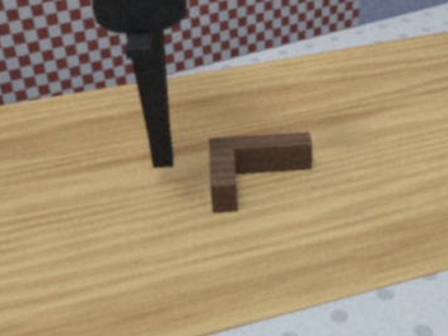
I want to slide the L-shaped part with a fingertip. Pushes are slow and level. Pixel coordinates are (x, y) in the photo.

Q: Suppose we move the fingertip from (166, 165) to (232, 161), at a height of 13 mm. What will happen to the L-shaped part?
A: It slides along with almost no turn.
